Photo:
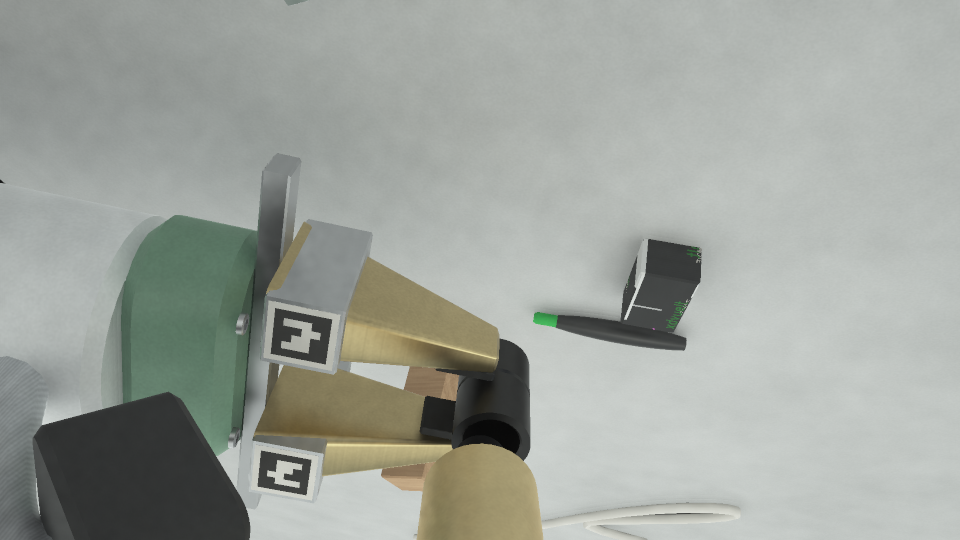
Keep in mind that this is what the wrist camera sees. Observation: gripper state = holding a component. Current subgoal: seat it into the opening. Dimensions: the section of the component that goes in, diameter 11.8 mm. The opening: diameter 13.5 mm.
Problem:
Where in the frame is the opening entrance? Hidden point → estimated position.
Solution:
(490, 443)

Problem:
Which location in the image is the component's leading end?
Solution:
(479, 456)

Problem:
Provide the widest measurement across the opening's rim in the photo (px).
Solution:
58

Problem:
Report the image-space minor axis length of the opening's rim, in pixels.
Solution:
43

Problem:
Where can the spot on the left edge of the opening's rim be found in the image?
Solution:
(462, 441)

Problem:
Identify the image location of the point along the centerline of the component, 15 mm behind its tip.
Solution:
(479, 495)

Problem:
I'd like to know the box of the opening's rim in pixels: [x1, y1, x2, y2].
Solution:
[462, 421, 519, 464]

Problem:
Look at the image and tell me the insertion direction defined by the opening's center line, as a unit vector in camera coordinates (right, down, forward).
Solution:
[0.05, -0.49, 0.87]

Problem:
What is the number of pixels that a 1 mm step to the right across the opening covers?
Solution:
4.3

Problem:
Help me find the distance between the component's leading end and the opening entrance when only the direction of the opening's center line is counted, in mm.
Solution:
3.8

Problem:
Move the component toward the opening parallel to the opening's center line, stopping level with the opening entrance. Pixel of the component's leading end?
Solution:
(480, 445)

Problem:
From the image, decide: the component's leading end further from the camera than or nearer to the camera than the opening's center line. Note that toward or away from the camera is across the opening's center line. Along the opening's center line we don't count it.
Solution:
further

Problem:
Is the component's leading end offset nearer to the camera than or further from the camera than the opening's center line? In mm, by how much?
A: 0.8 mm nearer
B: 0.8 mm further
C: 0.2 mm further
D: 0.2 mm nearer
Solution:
B

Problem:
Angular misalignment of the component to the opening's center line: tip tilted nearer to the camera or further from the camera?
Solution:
further

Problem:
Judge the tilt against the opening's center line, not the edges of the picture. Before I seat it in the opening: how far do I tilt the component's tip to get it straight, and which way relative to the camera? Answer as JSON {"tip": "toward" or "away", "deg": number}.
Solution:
{"tip": "toward", "deg": 12}

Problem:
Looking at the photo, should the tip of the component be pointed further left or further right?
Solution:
It should be pointed further right.

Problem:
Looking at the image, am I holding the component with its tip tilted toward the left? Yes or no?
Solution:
Yes
